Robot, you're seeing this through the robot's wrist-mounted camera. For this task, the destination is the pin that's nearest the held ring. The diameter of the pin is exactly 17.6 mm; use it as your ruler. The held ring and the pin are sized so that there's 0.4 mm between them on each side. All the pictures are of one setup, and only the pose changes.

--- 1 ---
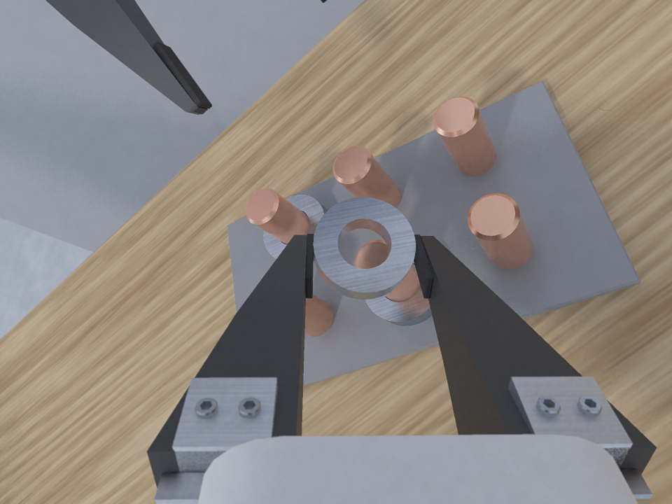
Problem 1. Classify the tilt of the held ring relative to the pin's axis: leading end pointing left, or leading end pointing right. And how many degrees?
29° left
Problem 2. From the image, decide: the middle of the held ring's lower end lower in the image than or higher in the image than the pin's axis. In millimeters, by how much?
0.2 mm lower
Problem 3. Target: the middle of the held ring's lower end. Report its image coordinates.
(362, 252)
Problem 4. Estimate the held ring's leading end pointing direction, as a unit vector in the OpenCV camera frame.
[-0.03, 0.35, 0.94]

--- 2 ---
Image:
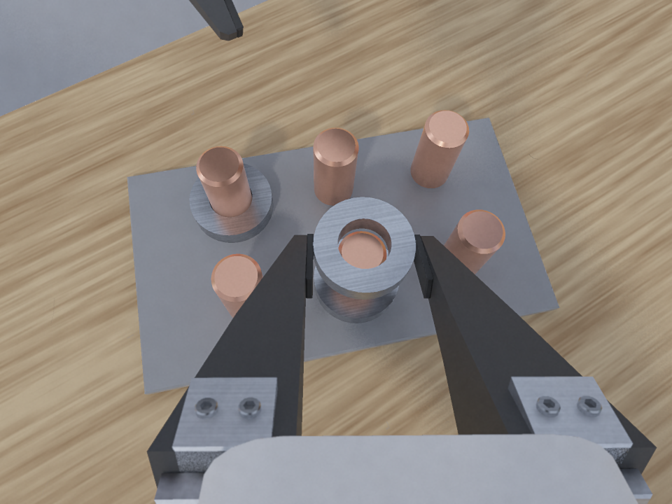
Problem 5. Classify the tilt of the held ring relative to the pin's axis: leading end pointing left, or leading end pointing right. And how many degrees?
0°
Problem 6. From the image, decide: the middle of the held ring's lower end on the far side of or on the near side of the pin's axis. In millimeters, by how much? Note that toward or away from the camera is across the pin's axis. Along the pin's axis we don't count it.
0.0 mm
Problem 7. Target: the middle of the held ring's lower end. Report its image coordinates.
(362, 252)
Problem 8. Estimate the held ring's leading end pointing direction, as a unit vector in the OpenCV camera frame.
[-0.03, 0.35, 0.94]
